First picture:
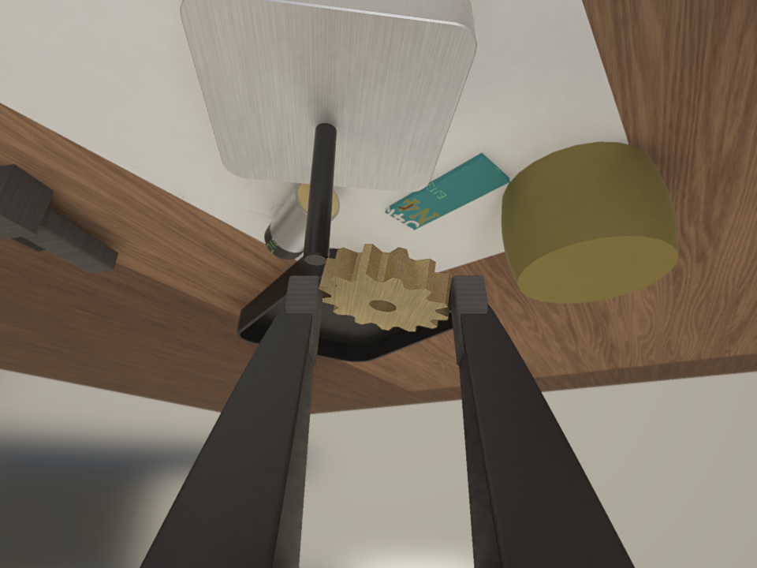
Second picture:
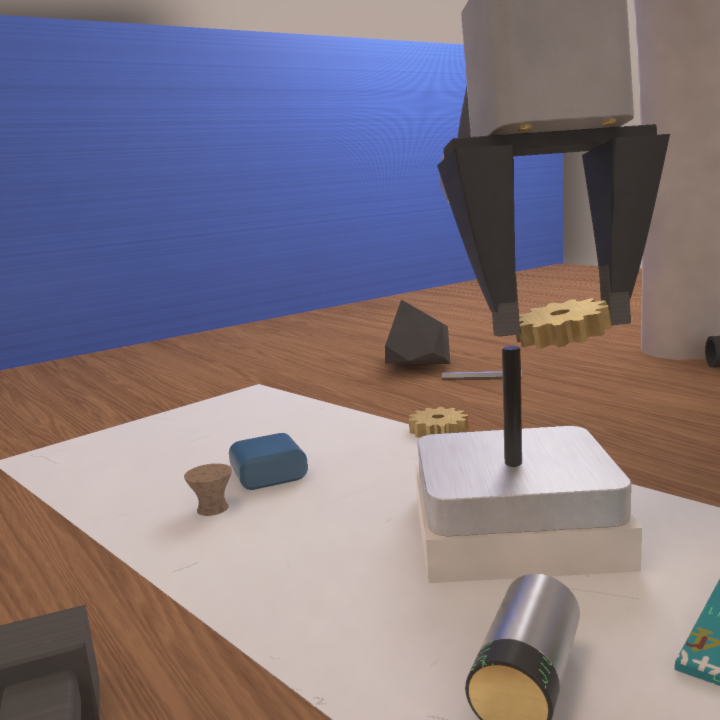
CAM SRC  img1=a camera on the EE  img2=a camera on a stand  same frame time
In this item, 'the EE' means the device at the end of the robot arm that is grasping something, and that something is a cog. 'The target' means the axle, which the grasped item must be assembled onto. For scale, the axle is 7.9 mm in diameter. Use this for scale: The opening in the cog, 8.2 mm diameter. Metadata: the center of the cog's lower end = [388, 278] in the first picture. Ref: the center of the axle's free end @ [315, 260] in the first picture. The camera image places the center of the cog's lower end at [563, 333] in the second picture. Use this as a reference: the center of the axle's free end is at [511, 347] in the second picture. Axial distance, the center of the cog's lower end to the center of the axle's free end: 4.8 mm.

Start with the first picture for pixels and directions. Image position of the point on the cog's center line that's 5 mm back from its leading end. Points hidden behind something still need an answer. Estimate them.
[385, 293]

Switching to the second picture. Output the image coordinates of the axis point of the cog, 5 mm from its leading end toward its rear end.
[561, 321]

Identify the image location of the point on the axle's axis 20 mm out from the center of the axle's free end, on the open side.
[510, 301]

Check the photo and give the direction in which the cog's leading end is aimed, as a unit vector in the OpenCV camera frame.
[0.24, 0.94, 0.26]

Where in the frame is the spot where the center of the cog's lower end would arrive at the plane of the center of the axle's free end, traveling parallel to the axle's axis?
[563, 344]

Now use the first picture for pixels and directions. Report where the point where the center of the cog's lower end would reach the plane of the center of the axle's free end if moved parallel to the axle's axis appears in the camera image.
[387, 264]

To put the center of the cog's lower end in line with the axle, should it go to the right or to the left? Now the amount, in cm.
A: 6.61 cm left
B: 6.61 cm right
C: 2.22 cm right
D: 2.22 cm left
D

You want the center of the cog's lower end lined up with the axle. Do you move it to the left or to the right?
Left

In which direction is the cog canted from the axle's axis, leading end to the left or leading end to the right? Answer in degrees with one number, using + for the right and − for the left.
10

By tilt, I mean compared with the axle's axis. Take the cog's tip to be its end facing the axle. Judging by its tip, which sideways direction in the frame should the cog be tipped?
Left

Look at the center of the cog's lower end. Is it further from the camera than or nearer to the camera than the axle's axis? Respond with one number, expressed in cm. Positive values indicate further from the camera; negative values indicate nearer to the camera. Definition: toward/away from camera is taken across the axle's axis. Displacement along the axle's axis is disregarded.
0.09
